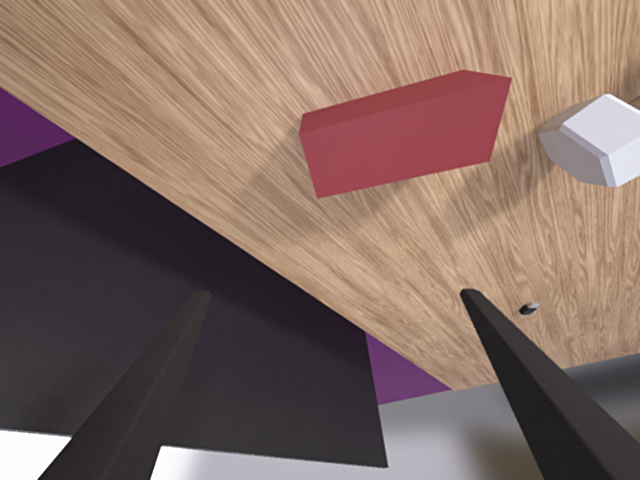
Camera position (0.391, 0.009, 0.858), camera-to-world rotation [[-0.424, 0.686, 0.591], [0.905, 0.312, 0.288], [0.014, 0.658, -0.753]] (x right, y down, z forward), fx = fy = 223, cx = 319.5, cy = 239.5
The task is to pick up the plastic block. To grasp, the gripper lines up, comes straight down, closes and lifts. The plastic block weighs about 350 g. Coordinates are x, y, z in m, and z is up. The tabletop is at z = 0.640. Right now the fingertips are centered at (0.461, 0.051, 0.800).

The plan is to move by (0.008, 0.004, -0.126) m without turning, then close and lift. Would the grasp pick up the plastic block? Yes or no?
No

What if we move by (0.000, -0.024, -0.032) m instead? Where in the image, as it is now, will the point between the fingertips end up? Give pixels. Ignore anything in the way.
(291, 229)

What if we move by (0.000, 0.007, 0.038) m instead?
(363, 397)

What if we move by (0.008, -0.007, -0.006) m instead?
(314, 287)

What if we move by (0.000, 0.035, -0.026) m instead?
(388, 269)
